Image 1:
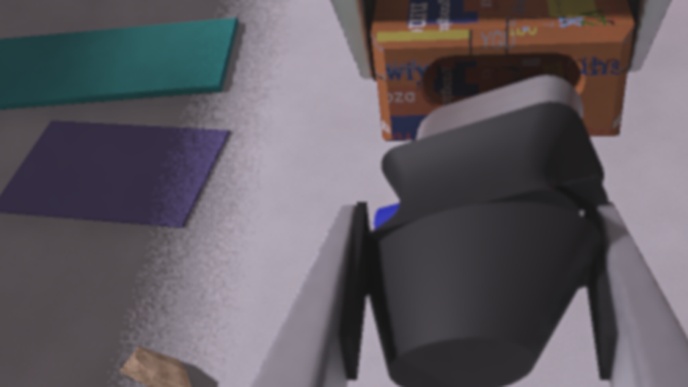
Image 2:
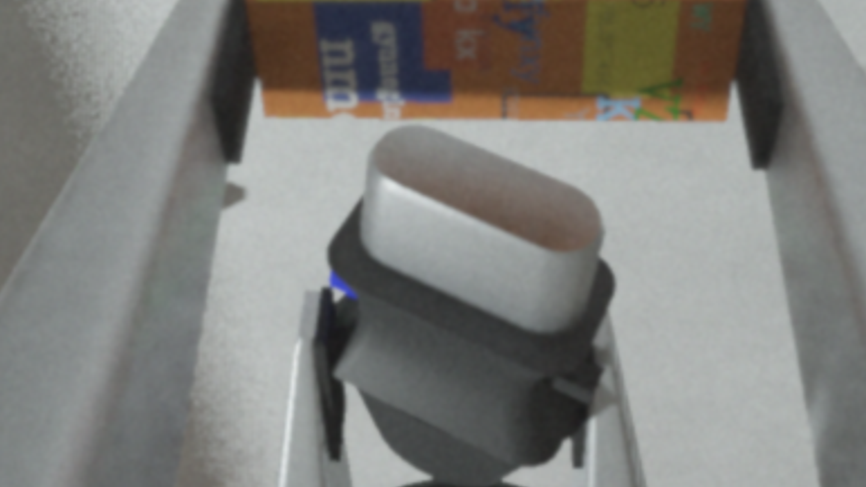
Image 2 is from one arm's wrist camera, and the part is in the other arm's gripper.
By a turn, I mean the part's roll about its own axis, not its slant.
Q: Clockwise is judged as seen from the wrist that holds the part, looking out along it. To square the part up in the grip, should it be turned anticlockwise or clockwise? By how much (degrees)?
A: 23 degrees clockwise

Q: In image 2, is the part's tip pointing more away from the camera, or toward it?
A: Toward

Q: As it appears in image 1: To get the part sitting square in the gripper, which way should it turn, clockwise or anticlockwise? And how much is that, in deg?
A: 23 degrees clockwise
